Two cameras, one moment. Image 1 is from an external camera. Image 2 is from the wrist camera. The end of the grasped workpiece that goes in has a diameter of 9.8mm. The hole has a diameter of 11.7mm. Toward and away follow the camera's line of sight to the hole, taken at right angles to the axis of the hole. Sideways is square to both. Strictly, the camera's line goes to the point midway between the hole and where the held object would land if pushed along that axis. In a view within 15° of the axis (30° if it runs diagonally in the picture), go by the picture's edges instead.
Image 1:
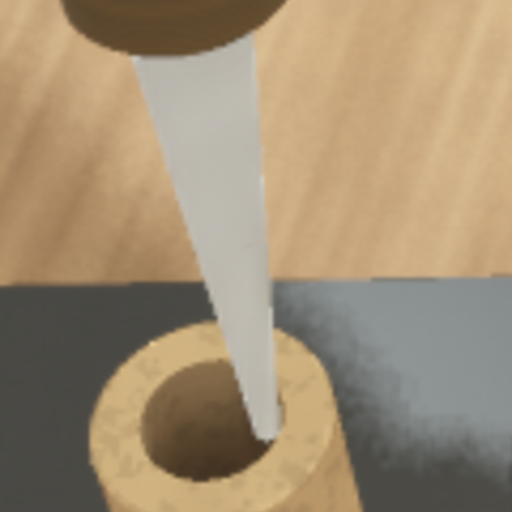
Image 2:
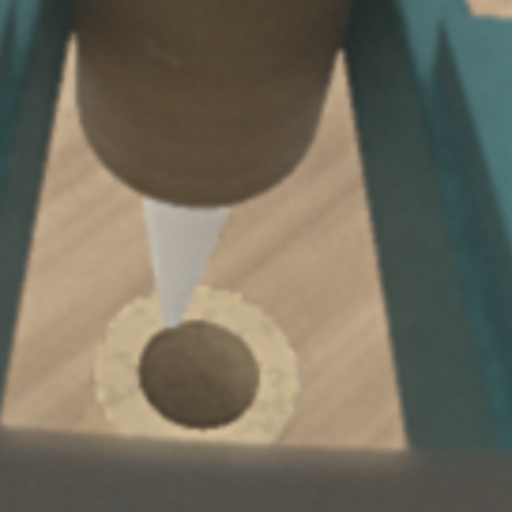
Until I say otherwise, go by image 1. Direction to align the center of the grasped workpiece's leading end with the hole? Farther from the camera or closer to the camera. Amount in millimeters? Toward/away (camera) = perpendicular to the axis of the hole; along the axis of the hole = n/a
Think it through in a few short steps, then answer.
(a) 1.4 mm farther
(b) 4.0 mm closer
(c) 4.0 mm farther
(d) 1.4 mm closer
Image 1: tip at (267, 431), hole at (212, 419)
Image 2: tip at (172, 317), hole at (199, 374)
Let g be the gap along the axis, d the offset away from image 1's camera, and s the offset to the right in image 1
s ≈ 4.0 mm
In image 1 it looks -2.3 mm out along the axis: 0.55 g + 0.83 d - 0.01 s = -2.3
In image 2 it looks 4.3 mm out along the axis: 0.44 g - 0.9 d - 0.05 s = 4.3
Solving: g = 2.0 mm, d = -4.0 mm
Answer: c

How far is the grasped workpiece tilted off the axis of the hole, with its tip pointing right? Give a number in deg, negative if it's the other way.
-3

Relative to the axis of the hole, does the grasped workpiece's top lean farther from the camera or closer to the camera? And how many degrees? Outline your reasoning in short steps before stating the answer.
If it were straight, the grasped workpiece would be seen about 33° from end-on
It's seen about 43° from end-on
Its top leans 43 - 33 = 10° farther from the camera, so its tip points closer to the camera
Answer: Farther, 10°

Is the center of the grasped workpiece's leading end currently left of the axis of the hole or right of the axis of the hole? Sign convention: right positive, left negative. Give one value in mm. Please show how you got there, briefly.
Tip at (267, 431), hole at (212, 419)
Gap along the axis ≈ 2.0 mm
Pushed straight in, it lands at (271, 444)
Its miss has a component of 50.2 px right
Scale that way ≈ 12.62 px/mm
Offset = 50.2 / 12.62 = 4.0 mm
Answer: +4.0

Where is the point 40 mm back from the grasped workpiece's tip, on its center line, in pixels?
(197, 68)

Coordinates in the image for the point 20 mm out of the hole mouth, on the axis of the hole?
(171, 283)

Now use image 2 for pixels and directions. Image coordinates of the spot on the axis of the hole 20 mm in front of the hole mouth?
(233, 277)

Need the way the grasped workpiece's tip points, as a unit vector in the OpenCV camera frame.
[-0.06, 0.57, 0.82]

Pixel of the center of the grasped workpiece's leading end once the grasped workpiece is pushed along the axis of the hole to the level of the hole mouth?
(169, 327)
